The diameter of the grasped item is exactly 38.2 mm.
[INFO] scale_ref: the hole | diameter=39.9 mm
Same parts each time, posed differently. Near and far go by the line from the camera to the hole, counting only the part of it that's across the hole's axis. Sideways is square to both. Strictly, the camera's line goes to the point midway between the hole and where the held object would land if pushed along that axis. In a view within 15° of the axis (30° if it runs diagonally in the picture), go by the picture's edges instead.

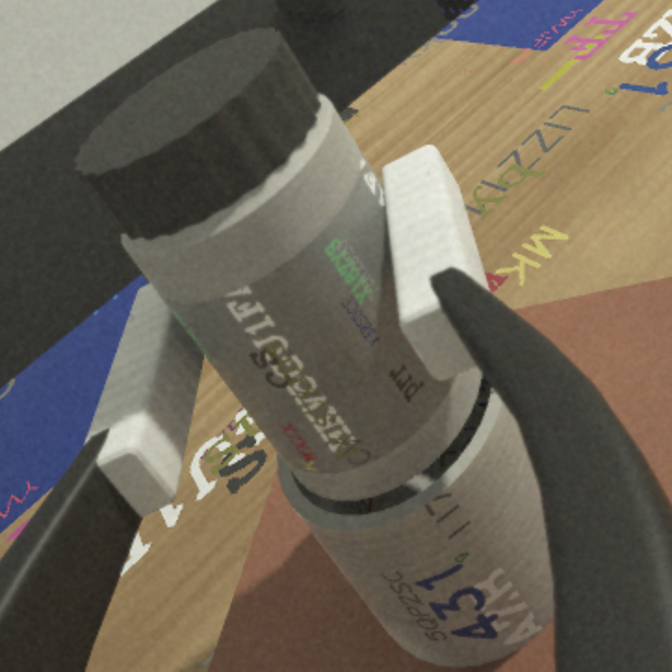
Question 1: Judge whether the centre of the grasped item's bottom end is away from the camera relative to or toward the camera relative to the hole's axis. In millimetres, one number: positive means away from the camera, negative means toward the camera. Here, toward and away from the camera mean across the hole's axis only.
0
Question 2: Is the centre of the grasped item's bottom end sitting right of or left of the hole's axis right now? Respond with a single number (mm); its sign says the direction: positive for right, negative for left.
0

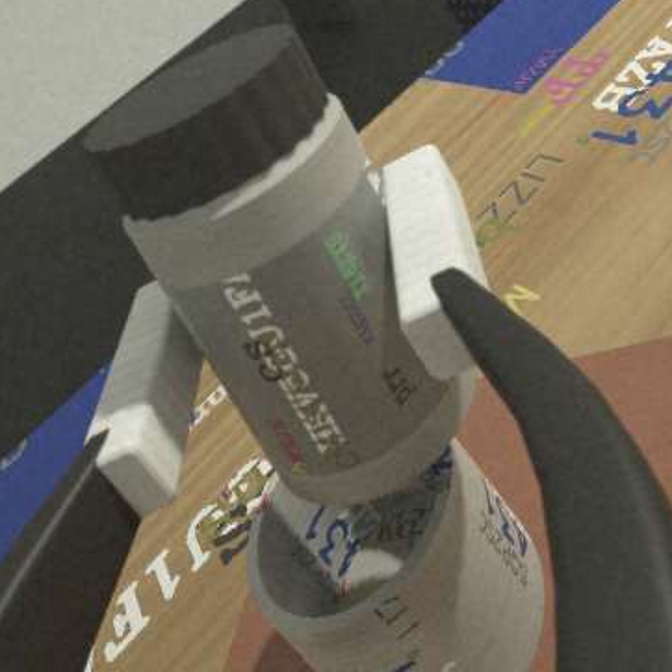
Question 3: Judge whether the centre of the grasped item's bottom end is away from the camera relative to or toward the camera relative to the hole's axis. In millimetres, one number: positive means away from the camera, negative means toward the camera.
-11
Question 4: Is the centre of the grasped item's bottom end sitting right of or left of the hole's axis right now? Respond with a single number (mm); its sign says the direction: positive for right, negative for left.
13

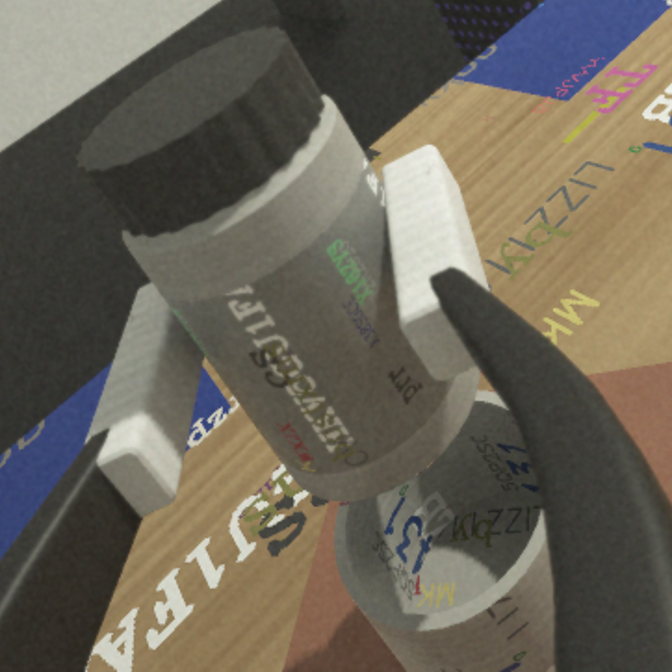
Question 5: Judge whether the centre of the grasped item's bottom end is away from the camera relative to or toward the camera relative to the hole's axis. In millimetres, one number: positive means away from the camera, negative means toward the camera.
0
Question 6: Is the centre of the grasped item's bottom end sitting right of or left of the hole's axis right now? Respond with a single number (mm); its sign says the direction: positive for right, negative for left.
0

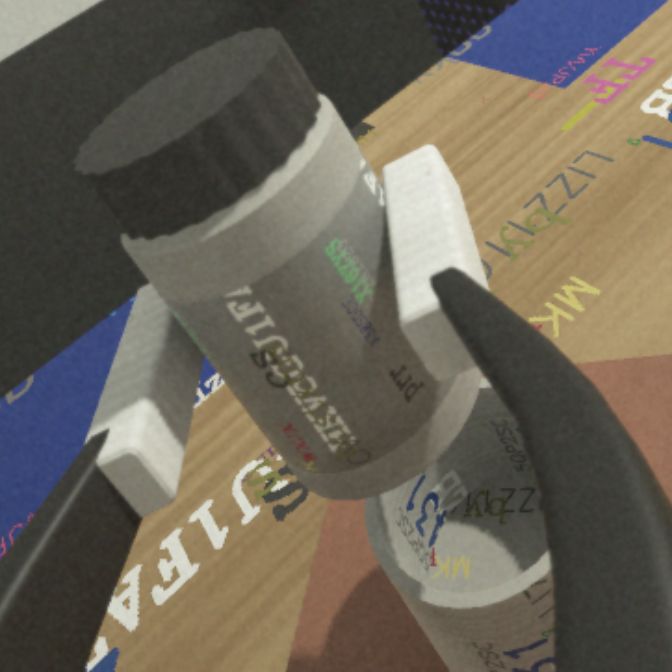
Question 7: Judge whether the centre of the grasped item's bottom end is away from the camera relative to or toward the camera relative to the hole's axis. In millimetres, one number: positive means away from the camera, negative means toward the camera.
-2
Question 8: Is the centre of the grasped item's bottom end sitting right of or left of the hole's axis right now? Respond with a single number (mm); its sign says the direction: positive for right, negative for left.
-6

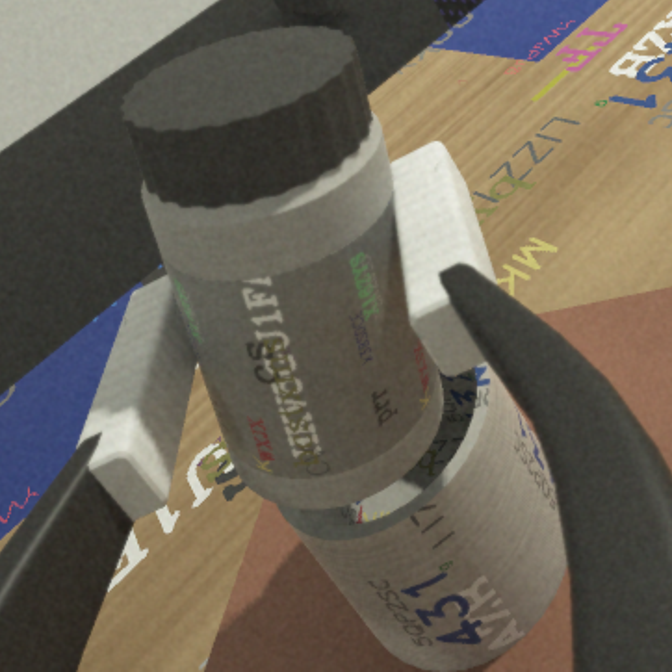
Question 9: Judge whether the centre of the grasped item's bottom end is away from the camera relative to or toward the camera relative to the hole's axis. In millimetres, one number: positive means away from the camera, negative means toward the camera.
-1
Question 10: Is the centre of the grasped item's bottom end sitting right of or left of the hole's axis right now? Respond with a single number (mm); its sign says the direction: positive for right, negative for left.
-6

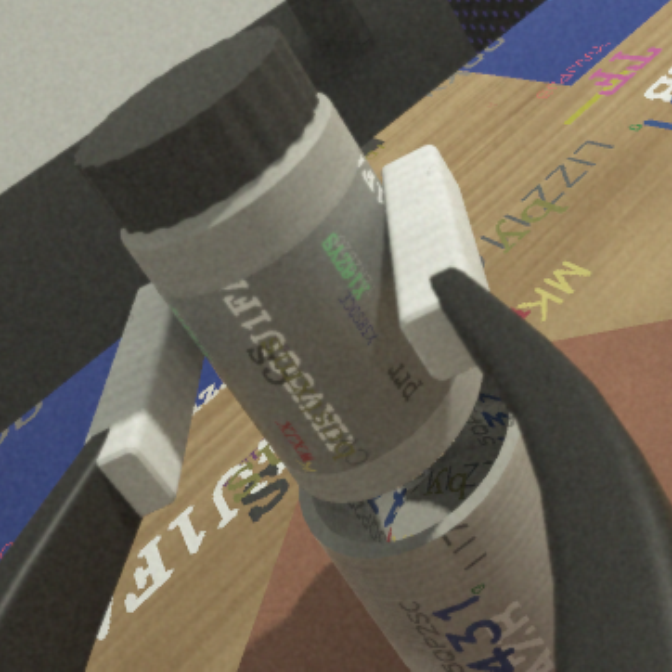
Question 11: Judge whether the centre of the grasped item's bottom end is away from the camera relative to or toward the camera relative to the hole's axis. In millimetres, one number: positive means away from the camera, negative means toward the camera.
-2

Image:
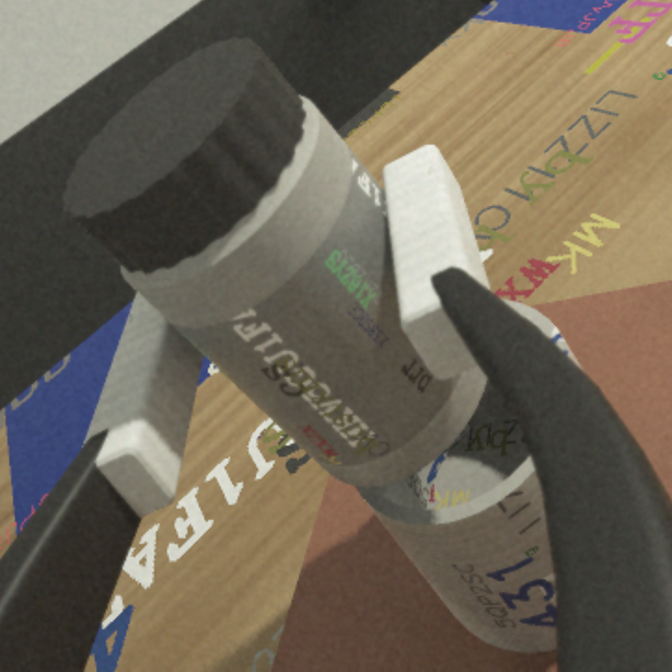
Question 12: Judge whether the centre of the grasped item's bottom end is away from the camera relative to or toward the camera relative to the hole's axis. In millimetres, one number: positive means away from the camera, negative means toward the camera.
3
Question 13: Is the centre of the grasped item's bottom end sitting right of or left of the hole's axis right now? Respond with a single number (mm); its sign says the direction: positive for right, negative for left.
-6

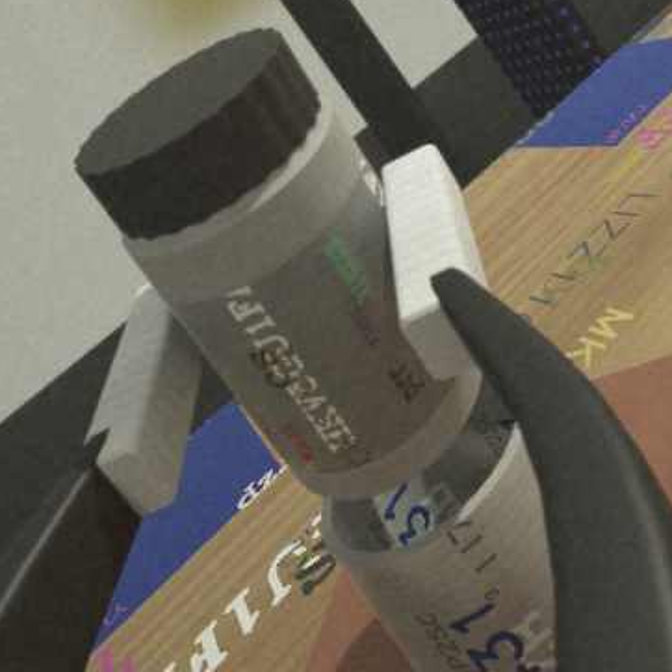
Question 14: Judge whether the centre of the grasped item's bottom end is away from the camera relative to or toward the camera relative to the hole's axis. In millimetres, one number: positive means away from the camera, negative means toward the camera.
-4
